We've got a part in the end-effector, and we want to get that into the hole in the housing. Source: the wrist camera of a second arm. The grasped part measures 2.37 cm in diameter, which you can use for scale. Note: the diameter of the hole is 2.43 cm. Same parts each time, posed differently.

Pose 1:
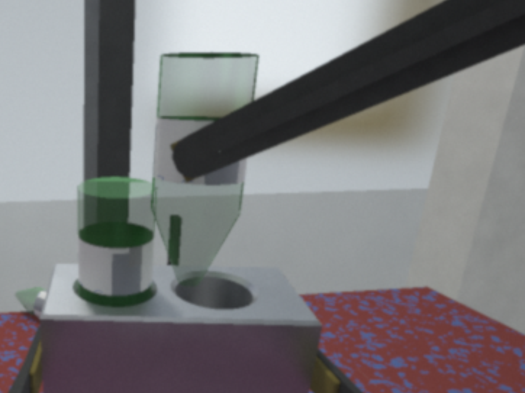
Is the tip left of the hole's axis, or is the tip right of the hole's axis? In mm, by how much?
7.6 mm left

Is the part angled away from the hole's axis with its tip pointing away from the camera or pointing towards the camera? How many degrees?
5 degrees towards

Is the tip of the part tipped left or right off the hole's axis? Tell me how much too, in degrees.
0 degrees

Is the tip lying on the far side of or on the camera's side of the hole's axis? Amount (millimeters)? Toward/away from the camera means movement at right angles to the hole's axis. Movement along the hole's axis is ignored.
17.7 mm to the camera's side

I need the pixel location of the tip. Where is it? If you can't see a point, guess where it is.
x=188, y=282

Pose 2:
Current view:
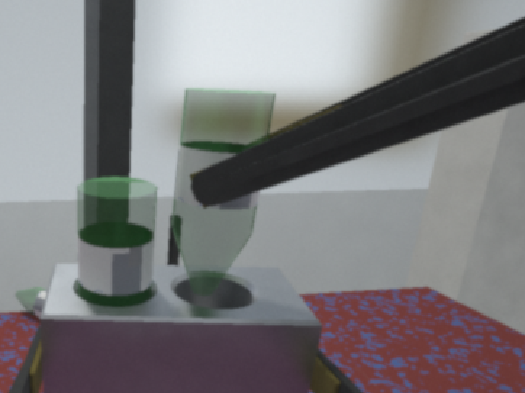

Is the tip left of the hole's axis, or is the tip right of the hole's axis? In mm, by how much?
3.4 mm left

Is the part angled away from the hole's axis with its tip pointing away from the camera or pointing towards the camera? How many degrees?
3 degrees towards

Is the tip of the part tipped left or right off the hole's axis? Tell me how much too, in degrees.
2 degrees left

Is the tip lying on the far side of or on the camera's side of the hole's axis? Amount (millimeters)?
4.0 mm to the camera's side

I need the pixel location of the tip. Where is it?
x=202, y=292

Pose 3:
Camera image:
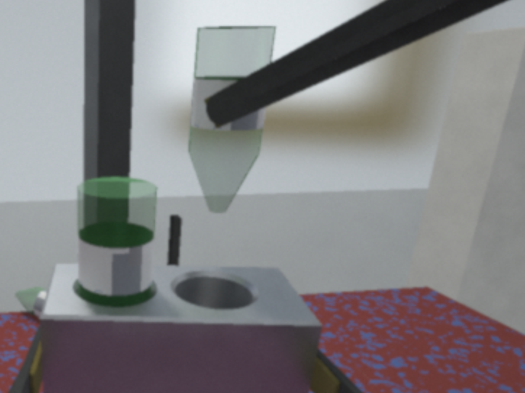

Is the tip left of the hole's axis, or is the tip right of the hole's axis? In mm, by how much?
1.5 mm left

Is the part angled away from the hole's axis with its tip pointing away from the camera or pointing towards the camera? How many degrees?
0 degrees

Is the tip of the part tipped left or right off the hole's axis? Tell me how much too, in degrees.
0 degrees

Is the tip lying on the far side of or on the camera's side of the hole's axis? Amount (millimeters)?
29.0 mm to the far side

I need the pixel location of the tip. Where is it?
x=217, y=210

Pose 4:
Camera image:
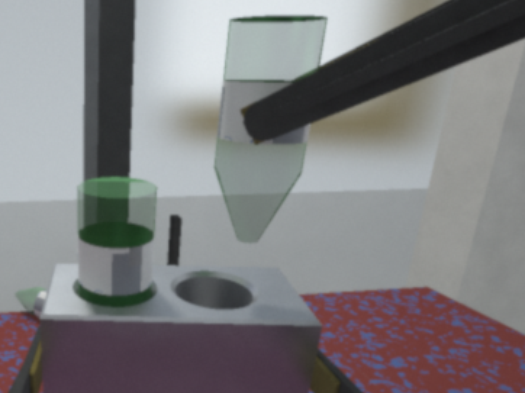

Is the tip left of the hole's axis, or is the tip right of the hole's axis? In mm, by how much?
8.1 mm right

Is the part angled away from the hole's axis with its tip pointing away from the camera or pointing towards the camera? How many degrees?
2 degrees towards

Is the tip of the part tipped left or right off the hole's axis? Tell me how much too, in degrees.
0 degrees

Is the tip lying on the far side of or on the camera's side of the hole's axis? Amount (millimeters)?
0.6 mm to the camera's side

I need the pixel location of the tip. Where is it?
x=247, y=239

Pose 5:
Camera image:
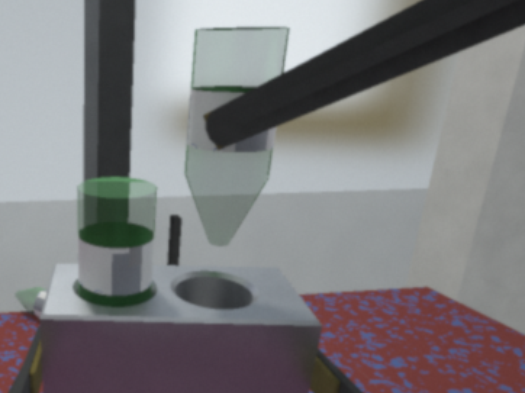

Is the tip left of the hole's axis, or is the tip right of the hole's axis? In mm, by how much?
0.0 mm

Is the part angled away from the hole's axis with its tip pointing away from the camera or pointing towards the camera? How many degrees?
0 degrees

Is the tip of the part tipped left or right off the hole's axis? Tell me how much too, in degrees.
0 degrees

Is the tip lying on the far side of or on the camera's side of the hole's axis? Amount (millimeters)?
0.0 mm

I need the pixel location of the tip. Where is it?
x=218, y=242

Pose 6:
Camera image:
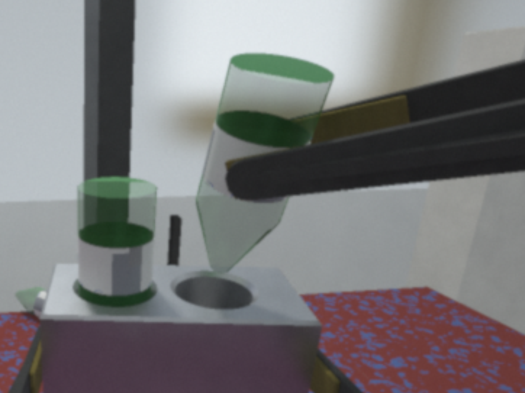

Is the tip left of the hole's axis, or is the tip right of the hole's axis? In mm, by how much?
1.0 mm right

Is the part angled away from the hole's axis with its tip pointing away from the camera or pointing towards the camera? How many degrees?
12 degrees away

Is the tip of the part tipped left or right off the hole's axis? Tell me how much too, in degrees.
8 degrees left

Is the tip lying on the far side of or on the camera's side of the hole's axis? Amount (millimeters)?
2.8 mm to the camera's side

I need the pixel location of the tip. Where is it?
x=219, y=267

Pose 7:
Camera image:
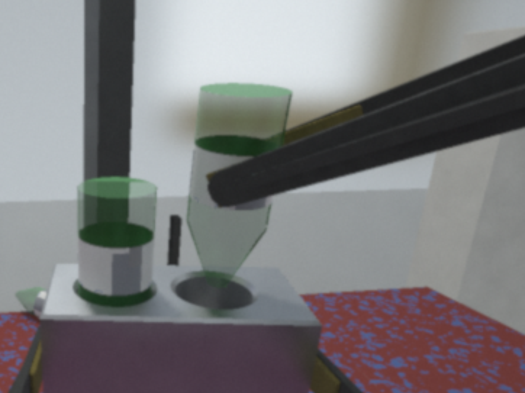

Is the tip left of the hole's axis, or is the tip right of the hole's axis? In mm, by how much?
0.8 mm right

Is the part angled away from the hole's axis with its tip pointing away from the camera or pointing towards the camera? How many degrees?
4 degrees away

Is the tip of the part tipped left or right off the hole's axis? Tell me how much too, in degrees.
2 degrees left

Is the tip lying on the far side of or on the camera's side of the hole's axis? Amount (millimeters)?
2.3 mm to the far side

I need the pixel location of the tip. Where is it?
x=217, y=283

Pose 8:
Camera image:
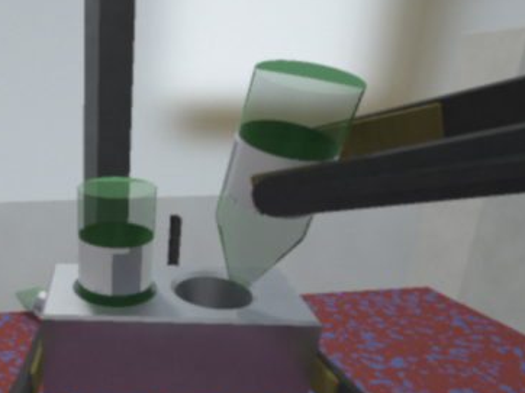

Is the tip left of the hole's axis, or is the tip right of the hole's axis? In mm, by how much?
7.2 mm right

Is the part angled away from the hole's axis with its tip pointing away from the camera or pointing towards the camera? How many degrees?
12 degrees away

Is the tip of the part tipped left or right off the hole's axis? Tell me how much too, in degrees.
8 degrees left

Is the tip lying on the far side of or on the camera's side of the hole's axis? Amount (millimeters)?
8.7 mm to the camera's side

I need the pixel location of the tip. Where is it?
x=239, y=282
